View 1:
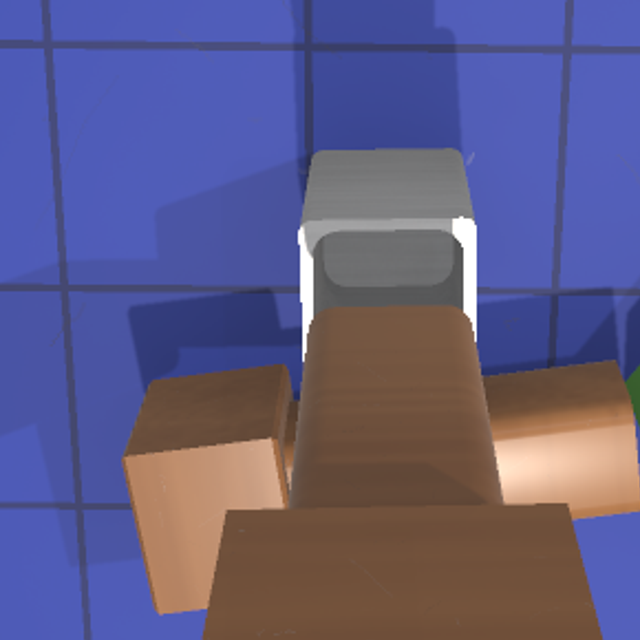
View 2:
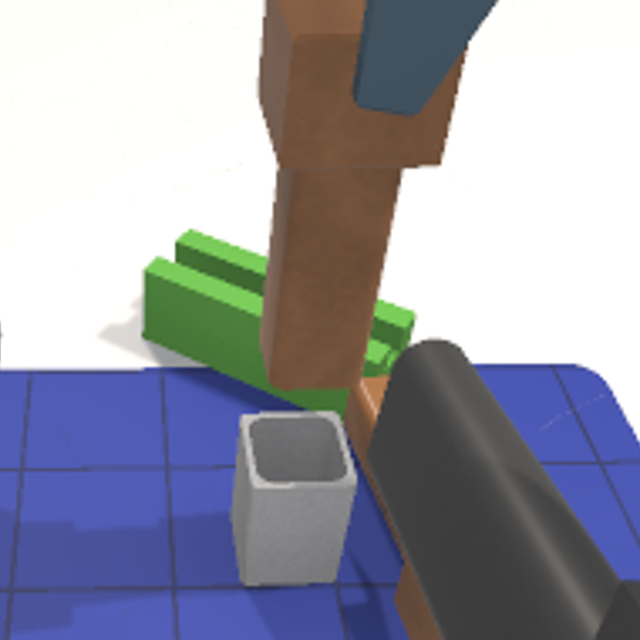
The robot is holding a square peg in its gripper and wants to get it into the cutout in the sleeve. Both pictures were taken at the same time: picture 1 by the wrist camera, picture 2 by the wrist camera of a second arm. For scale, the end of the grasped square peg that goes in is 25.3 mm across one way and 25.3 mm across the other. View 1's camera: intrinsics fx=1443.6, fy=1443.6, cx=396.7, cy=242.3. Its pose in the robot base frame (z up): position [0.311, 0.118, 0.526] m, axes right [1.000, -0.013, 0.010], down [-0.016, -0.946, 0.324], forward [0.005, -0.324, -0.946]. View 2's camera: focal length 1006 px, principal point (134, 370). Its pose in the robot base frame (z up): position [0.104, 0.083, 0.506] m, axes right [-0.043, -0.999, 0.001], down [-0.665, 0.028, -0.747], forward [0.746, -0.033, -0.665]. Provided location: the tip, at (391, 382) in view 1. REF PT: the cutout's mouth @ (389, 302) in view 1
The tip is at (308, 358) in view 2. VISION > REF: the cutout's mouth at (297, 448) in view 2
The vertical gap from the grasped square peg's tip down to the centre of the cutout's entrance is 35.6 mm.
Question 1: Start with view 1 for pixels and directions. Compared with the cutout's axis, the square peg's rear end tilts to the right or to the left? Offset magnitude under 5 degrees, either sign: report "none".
none
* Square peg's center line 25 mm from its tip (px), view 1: (393, 458)
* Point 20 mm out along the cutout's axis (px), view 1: (389, 346)
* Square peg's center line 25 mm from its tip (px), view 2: (320, 285)
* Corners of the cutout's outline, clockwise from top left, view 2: (246, 418), (332, 415), (350, 480), (258, 483)
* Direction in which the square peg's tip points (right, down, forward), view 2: [0.00, 0.75, 0.66]
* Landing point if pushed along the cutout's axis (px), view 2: (295, 448)
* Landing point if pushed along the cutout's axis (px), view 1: (390, 299)
